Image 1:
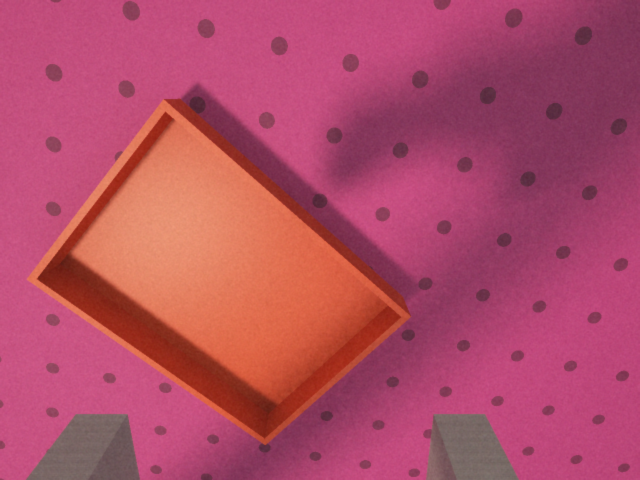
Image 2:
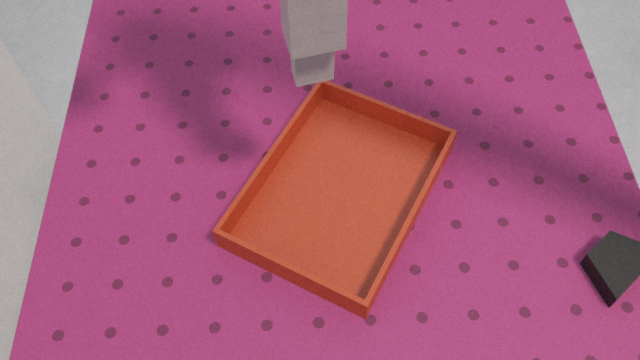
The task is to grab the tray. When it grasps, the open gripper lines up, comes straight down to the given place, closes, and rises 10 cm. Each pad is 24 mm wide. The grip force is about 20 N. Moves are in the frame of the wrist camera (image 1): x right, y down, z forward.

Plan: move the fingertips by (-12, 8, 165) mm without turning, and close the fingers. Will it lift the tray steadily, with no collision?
No

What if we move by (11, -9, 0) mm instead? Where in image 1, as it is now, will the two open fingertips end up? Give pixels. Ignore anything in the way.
(176, 415) and (470, 415)

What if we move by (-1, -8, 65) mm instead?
(200, 352) and (386, 352)

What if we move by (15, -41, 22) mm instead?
(212, 288) and (458, 288)

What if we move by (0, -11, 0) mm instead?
(135, 406) and (428, 406)

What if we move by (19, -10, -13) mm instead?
(189, 434) and (522, 434)

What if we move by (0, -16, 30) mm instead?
(174, 357) and (405, 357)

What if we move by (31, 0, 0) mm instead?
(250, 448) and (543, 448)

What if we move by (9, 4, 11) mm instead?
(183, 442) and (450, 442)
